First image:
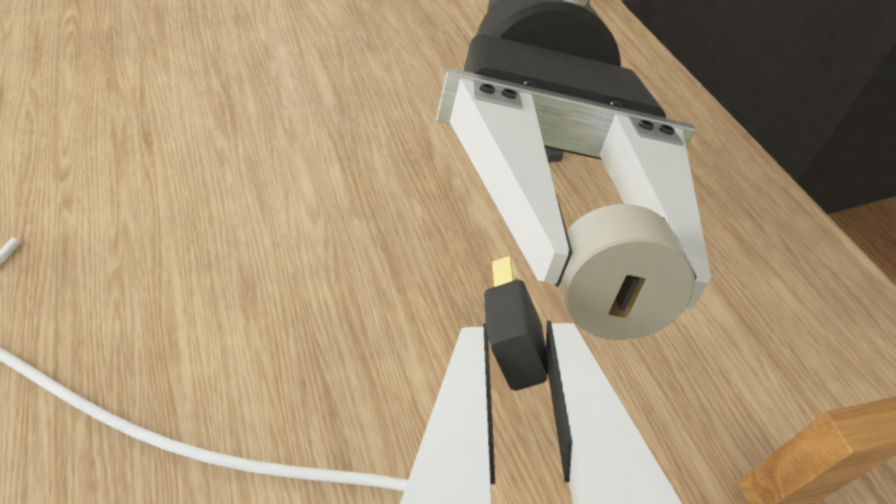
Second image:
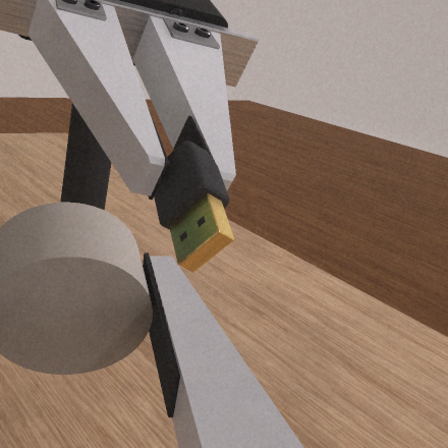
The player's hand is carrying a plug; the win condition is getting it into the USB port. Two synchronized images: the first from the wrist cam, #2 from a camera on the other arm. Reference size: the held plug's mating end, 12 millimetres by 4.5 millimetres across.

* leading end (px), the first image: (509, 279)
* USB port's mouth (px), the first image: (626, 296)
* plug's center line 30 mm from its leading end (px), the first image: (519, 363)
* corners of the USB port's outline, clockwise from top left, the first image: (626, 274), (646, 278), (626, 318), (607, 314)
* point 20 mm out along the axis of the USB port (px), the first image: (647, 354)
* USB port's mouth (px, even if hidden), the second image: (62, 265)
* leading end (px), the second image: (205, 252)
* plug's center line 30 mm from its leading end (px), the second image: (180, 163)
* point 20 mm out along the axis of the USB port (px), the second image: (57, 205)
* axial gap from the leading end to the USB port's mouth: 2.3 mm
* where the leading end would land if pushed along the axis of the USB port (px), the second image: (208, 260)
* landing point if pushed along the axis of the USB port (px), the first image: (509, 273)
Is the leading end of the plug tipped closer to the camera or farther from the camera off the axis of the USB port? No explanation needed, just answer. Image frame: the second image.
farther
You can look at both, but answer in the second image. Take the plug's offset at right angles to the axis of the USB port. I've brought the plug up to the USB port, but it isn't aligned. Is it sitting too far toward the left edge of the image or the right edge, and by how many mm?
The right edge, 28.6 mm
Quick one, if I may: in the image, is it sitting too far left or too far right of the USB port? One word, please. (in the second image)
right
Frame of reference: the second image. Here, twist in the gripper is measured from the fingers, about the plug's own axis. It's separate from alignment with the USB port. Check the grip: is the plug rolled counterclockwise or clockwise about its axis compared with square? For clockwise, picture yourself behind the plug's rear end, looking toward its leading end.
counterclockwise
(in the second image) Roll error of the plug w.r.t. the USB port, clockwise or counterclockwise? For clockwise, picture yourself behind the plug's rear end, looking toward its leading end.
counterclockwise
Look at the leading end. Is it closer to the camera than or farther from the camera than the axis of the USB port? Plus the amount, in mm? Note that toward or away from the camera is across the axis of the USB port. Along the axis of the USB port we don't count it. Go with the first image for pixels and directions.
closer, 14.8 mm
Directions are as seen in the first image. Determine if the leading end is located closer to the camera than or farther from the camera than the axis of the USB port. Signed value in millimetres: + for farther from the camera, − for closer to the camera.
-14.8
